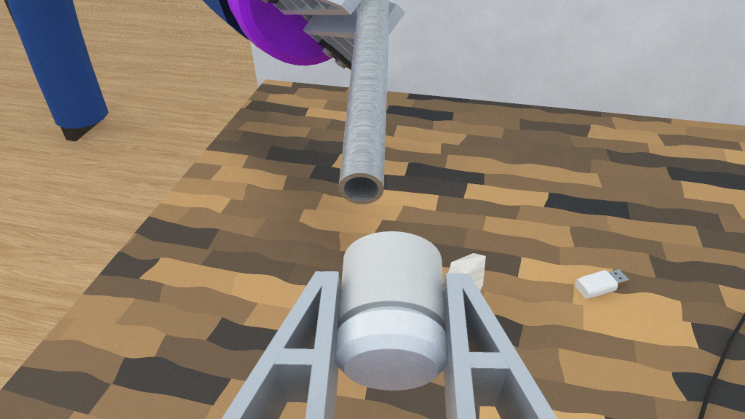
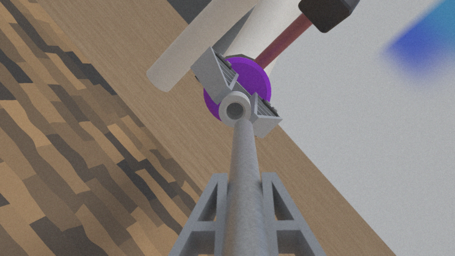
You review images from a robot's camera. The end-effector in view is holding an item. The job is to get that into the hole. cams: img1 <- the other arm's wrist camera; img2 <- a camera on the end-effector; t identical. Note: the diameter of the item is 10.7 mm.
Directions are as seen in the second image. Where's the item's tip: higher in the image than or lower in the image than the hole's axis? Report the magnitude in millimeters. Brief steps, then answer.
Leading end at (243, 127), hole at (234, 111)
Gap along the axis ≈ 21.3 mm
Pushed straight in, it lands at (243, 120)
Its miss has a component of 8.7 px down in the image
Scale that way ≈ 1.57 px/mm
Offset = 8.7 / 1.57 = 5.5 mm
=> lower, 5.5 mm
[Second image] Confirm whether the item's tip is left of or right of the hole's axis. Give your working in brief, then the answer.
Leading end at (243, 127), hole at (234, 111)
Gap along the axis ≈ 21.3 mm
Pushed straight in, it lands at (243, 120)
Its miss has a component of 8.4 px right
Scale that way ≈ 1.6 px/mm
Offset = 8.4 / 1.6 = 5.2 mm
=> right
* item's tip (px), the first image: (361, 189)
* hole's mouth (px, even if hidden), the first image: (392, 262)
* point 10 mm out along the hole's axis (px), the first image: (393, 225)
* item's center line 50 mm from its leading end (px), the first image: (369, 66)
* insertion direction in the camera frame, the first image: [-0.03, 0.75, -0.67]
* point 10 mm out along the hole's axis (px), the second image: (234, 114)
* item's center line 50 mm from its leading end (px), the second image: (244, 154)
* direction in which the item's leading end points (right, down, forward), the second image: [0.03, -0.22, 0.97]
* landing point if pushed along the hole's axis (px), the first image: (356, 262)
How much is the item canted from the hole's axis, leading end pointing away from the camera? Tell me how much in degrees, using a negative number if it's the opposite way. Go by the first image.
0
